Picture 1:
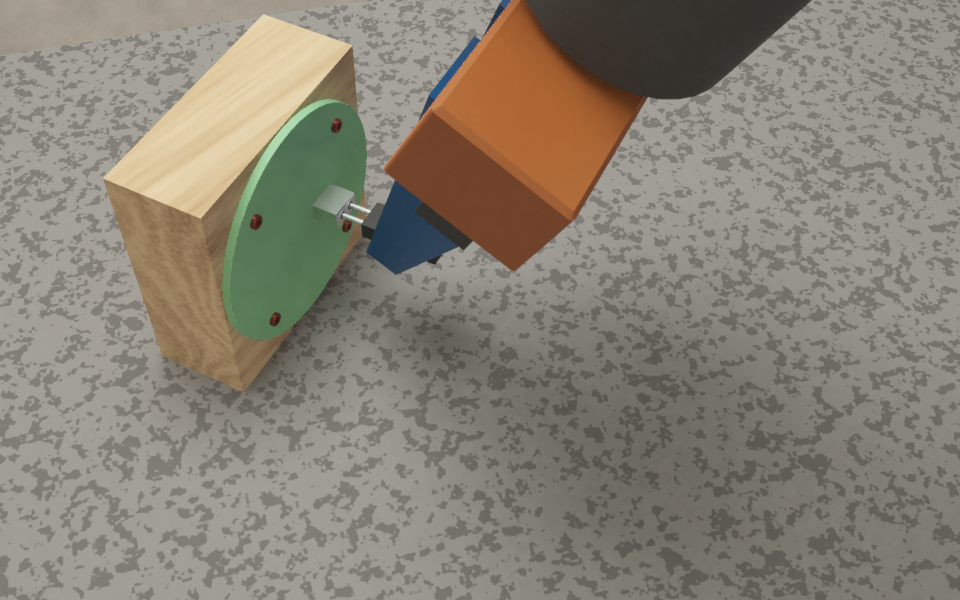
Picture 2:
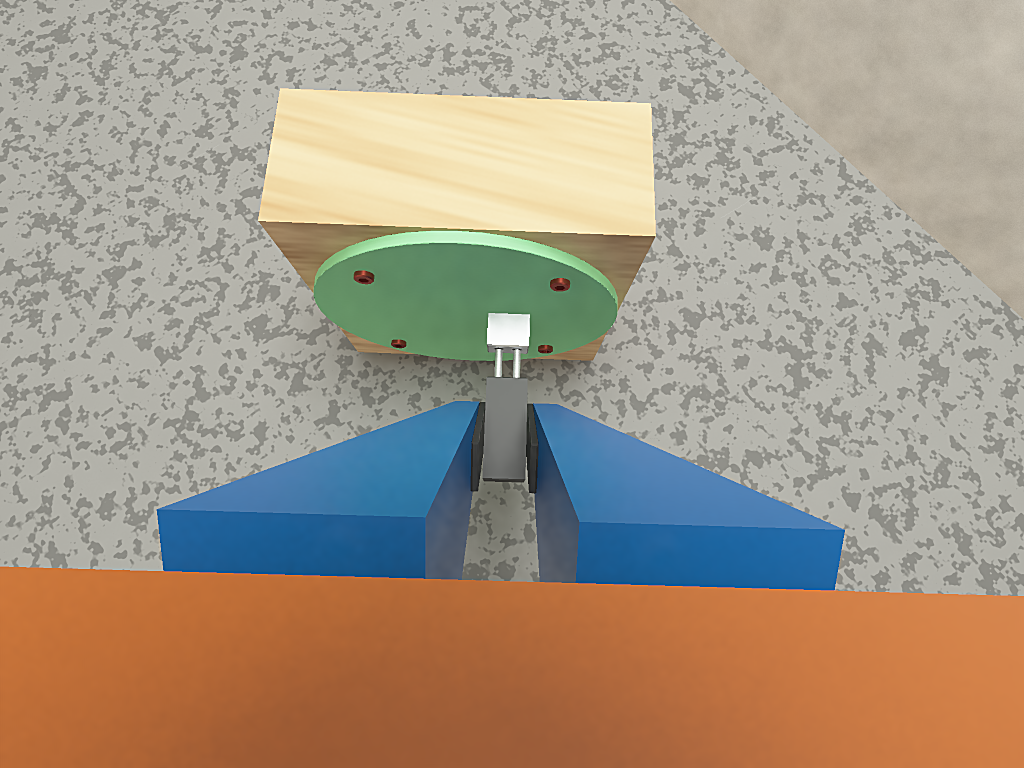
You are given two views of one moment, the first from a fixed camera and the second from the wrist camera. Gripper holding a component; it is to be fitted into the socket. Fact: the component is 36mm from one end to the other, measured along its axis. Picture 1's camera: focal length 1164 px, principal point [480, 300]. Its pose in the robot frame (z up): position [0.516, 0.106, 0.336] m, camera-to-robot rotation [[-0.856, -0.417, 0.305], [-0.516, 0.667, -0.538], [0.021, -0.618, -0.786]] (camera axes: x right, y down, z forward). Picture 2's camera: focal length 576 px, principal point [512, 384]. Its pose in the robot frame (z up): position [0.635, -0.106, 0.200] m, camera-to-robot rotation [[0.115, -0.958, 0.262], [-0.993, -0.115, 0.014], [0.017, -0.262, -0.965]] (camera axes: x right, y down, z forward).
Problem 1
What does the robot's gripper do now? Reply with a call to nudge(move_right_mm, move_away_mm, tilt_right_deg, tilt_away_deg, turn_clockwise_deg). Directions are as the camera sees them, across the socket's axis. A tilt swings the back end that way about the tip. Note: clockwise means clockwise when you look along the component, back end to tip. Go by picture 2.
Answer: nudge(-0.1, 0.1, 0, 0, 0)

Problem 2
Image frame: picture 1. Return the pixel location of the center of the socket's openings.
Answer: [346, 210]

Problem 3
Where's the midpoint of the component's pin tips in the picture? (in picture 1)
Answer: [347, 210]

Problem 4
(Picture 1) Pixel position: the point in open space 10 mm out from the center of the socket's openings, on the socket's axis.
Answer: [372, 220]

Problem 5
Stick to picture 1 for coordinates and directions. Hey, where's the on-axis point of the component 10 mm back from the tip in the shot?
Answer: [373, 220]

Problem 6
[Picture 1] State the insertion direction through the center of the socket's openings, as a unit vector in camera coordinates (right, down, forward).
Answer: [-0.90, -0.36, 0.26]

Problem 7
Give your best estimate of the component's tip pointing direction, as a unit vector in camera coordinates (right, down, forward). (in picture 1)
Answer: [-0.90, -0.36, 0.26]

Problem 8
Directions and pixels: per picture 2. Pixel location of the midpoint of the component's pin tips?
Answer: [508, 350]

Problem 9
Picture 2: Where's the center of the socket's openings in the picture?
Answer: [507, 349]

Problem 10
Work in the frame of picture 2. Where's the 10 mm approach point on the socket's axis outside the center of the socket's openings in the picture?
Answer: [506, 384]

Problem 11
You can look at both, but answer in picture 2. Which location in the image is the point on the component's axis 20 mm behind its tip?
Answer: [505, 420]

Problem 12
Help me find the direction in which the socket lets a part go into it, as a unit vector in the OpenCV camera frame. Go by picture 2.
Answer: [0.03, -0.96, 0.26]

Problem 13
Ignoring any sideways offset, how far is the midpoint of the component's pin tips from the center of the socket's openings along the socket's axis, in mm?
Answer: 0.2 mm

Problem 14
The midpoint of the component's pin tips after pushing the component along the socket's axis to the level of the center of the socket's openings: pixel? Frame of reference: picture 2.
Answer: [508, 349]

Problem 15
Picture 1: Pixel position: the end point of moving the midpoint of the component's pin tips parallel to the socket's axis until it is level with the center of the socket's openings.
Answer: [346, 210]
